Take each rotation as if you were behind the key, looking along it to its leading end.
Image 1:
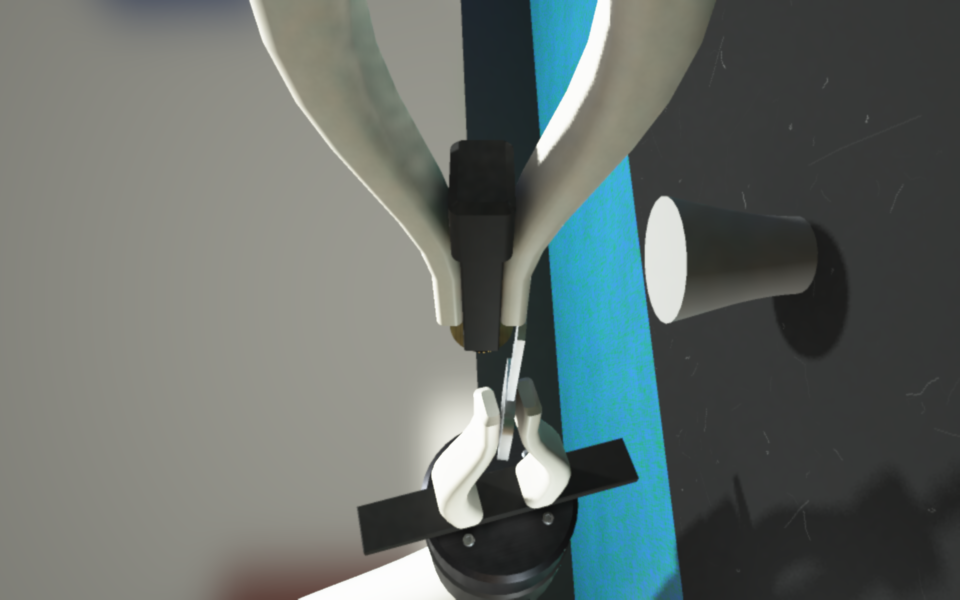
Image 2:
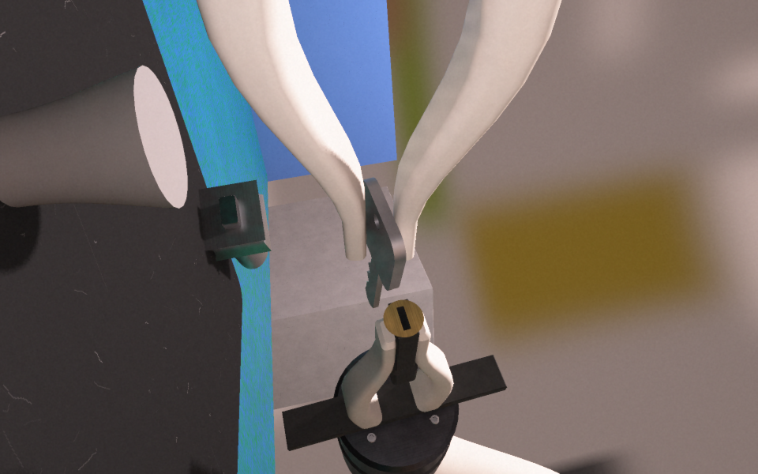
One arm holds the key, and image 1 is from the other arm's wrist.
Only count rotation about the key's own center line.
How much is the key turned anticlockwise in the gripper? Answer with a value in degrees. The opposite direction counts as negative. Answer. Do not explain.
20
